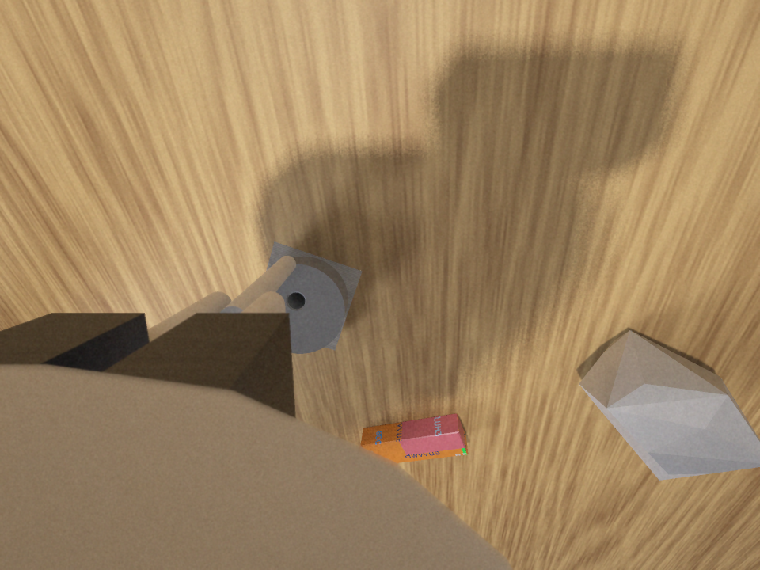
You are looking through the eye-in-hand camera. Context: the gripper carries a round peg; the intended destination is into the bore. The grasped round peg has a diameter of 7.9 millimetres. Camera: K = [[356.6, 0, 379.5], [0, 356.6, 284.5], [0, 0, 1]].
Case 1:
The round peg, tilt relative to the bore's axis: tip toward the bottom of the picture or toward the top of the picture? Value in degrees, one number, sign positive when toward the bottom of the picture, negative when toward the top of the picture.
-2

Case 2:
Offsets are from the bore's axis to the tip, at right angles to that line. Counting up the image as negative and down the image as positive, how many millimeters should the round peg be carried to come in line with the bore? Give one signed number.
+19 mm

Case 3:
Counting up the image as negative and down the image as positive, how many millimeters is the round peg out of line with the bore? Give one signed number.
-19 mm

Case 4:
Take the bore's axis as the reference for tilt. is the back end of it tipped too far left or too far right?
right

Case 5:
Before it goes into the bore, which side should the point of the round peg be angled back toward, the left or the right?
It should be angled back toward the right.

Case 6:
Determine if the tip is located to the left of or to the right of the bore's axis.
Left

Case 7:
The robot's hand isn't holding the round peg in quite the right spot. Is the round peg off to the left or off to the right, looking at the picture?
It's off to the left.
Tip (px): (287,263)
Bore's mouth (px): (296,301)
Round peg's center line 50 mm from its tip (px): (256,296)
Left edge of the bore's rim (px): (287,301)
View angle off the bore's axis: 21 degrees
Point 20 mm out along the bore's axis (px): (286,314)
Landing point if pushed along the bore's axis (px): (288,263)
